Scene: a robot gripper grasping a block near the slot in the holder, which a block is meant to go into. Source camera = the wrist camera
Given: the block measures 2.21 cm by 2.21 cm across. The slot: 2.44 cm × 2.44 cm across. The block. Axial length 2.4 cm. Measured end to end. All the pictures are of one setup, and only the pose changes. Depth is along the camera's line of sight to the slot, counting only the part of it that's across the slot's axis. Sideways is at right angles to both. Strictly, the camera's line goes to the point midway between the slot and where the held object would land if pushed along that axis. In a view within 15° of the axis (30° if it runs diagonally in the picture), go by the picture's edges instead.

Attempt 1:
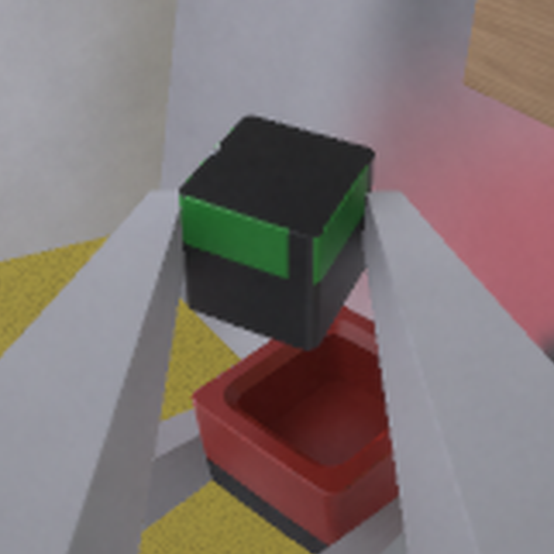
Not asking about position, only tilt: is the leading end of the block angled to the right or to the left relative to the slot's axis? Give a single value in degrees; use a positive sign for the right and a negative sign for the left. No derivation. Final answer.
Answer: -6.3
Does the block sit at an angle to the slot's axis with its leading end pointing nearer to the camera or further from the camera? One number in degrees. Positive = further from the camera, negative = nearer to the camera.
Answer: +6.5
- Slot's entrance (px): (331, 388)
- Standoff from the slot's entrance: 21.5 mm

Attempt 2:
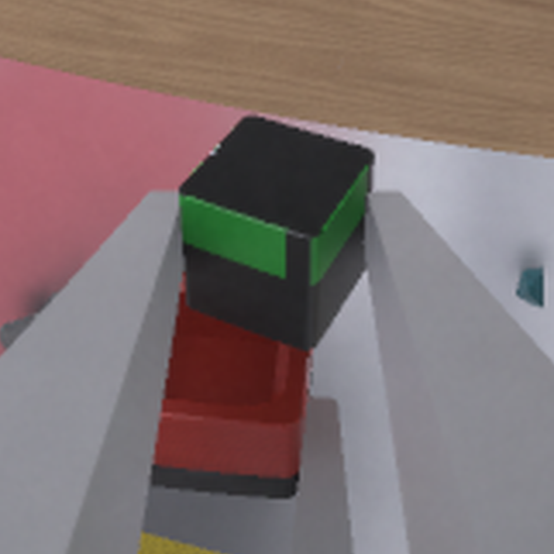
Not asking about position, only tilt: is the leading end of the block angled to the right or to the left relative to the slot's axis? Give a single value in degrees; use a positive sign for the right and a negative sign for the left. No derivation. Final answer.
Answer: 0.0
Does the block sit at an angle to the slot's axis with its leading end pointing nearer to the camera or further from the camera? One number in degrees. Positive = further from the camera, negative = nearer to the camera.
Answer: 0.0
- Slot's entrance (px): (204, 337)
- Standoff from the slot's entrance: 12.4 mm

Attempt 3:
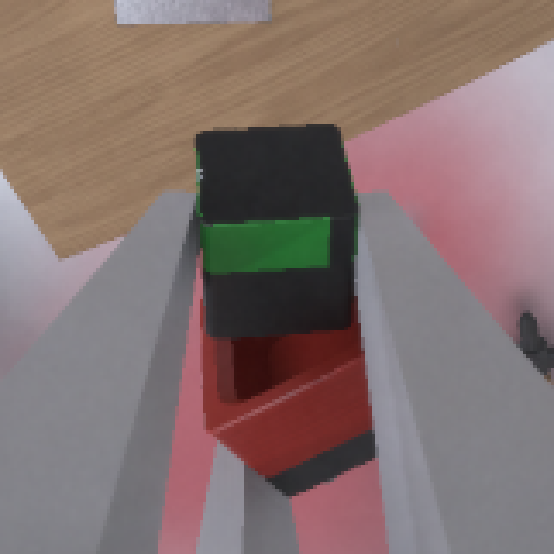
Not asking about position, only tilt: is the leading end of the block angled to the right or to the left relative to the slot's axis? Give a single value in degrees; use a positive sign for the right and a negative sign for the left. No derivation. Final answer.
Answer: -28.2
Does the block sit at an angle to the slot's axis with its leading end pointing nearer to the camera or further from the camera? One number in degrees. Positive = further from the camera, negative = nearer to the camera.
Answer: +19.9
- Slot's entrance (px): (287, 315)
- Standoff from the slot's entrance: 6.9 mm

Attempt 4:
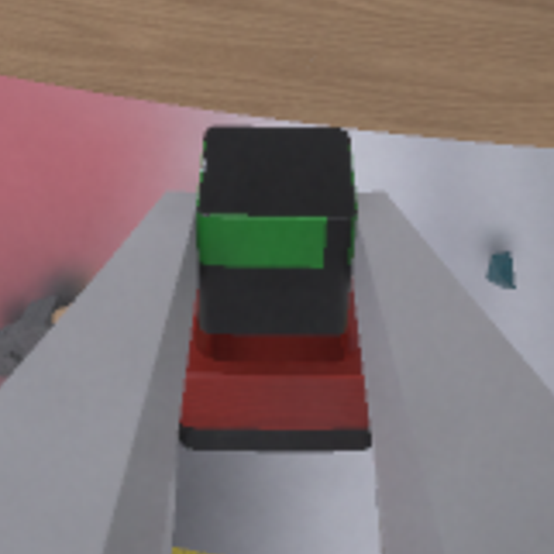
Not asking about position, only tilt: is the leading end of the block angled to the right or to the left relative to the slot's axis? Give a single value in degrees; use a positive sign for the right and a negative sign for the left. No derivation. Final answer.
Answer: -0.8
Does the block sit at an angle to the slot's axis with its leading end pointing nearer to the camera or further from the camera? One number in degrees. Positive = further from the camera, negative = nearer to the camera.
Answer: -1.1
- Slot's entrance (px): (278, 303)
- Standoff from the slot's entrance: 16.7 mm
